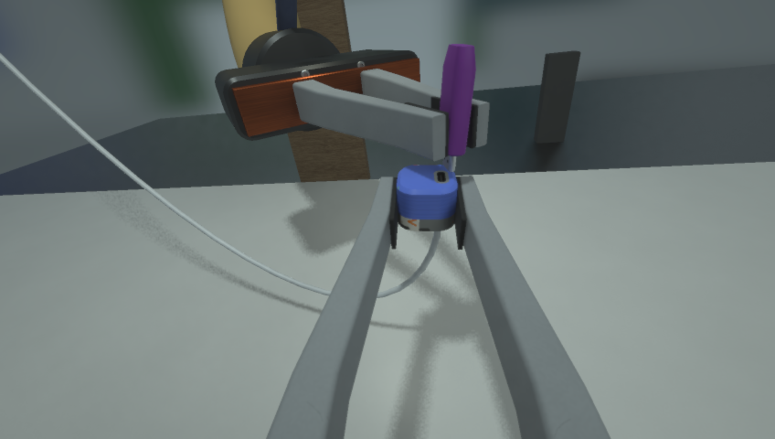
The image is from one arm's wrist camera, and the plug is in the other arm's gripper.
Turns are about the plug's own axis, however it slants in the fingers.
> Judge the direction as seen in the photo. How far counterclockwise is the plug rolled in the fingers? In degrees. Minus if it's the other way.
-21
